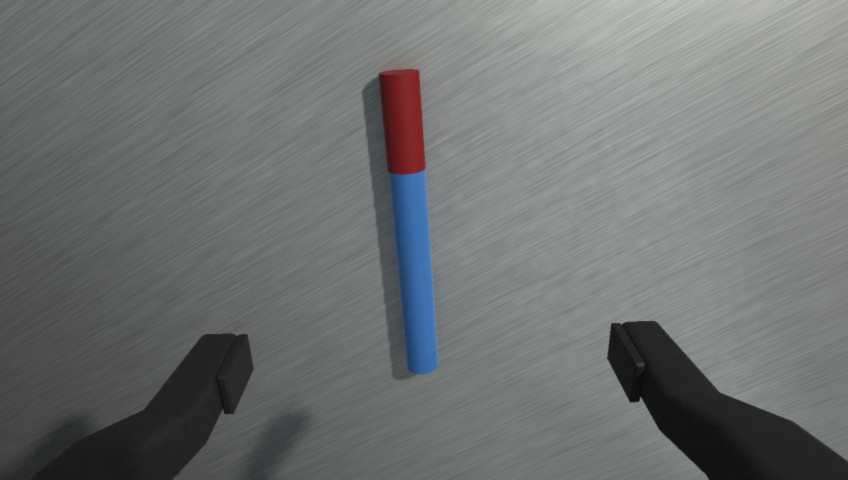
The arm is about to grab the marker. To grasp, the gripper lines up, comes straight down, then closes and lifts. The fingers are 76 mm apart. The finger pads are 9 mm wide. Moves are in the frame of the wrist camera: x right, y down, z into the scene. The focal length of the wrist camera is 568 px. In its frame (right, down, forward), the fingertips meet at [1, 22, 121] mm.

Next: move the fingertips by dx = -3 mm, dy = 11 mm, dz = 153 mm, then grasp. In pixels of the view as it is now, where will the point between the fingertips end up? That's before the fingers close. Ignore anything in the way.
[420, 310]

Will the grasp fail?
No.

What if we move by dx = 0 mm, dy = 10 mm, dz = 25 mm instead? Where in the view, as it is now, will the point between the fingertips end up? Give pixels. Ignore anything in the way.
[428, 367]

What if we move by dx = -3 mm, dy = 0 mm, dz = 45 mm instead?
[417, 317]

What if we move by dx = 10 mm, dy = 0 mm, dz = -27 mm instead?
[490, 376]

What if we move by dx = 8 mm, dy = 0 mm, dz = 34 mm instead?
[457, 322]

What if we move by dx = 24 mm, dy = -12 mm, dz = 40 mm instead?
[511, 276]

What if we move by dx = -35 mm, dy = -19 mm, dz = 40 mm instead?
[304, 253]

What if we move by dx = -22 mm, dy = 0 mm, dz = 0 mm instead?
[328, 348]
